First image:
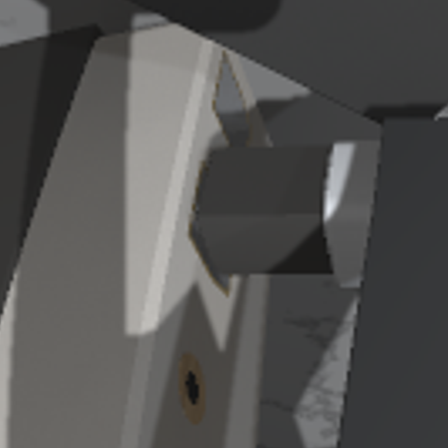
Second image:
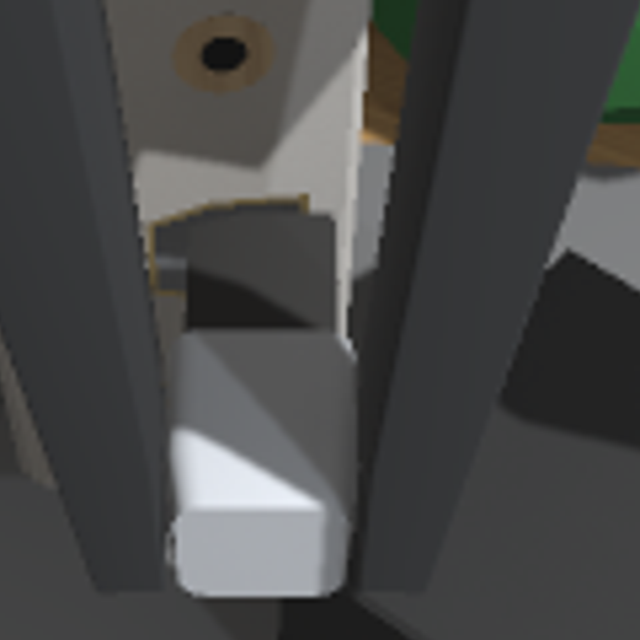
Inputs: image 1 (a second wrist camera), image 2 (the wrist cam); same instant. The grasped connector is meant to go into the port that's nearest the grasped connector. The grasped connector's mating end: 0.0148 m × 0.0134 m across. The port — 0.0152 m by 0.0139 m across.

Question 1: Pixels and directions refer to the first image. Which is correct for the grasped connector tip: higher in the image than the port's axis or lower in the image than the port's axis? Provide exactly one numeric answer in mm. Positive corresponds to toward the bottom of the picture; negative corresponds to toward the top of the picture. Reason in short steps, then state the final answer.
Tip at x=214, y=217, port at x=214, y=233
Gap along the axis ≈ 1.3 mm
Pushed straight in, it lands at x=206, y=218
Its miss has a component of 16.3 px toward the top of the picture
Scale that way ≈ 6.84 px/mm
Offset = 16.3 / 6.84 = 2.4 mm
Answer: -2.4

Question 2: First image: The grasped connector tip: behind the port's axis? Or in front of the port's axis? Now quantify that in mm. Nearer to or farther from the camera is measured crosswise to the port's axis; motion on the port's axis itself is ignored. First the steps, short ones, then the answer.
The first image: tip at x=214, y=217, port at x=214, y=233
The second image: tip at x=261, y=257, port at x=227, y=252
Let g be the gap along the axis, d the offset away from the first image's camera, and s the offset downward in the first image
s ≈ -2.4 mm
In the first image it looks 0.4 mm out along the axis: 0.95 g + 0.32 d = 0.4
In the second image it looks 3.4 mm across the axis (right is positive): -0.76 d - 0.65 s = 3.4
Solving: g = 1.2 mm, d = -2.4 mm
Answer: In front, 2.4 mm

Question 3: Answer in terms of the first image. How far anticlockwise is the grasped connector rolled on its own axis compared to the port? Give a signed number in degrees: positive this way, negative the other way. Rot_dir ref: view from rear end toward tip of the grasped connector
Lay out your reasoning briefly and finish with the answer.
Across its tip, its midline runs from x=206, y=252 to x=222, y=184
Matched to the port, that would run from x=206, y=252 to x=222, y=184
So it's rolled about 0°
Answer: 0

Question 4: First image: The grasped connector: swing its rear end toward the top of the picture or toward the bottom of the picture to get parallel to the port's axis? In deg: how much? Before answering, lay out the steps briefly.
Tip at x=214, y=217
20 mm back along its center line: x=351, y=215
If it were straight, that would be at x=349, y=196
The difference has a component of 18.6 px toward the bottom of the picture
At about 7.09 px/mm, that's 18.6 / 7.09 = 2.6 mm
Its rear end leans asin(2.6 / 20) = 7° that way, so its tip points toward the top of the picture
Answer: Up, 7°
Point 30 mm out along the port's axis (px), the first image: x=414, y=203
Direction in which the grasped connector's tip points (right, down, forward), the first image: [-1.00, 0.02, 0.04]
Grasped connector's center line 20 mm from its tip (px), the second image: x=261, y=400
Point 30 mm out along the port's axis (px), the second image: x=262, y=484
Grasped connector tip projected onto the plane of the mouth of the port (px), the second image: x=259, y=248

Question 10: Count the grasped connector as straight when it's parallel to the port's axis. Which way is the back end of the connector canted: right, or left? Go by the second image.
It's canted left.
